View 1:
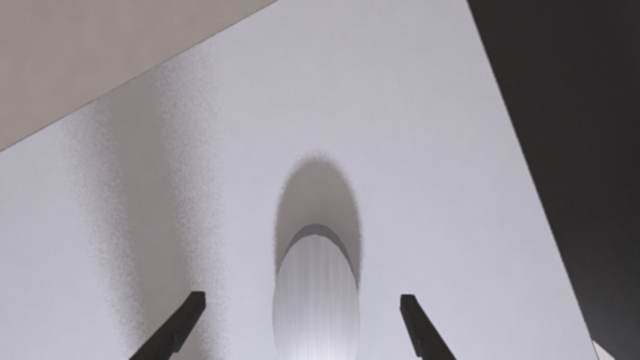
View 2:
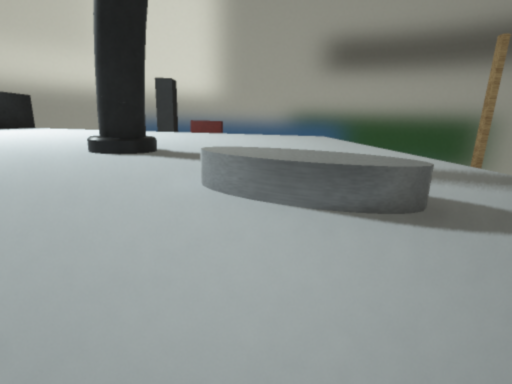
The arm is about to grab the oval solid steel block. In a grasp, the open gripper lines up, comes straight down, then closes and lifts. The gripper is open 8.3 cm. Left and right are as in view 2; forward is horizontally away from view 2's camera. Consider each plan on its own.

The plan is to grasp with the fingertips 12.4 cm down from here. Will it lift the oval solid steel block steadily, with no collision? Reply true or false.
false

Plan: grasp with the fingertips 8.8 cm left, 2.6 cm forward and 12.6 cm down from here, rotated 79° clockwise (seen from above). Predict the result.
A finger hits the oval solid steel block on the way in.

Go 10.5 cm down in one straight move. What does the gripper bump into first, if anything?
Nothing
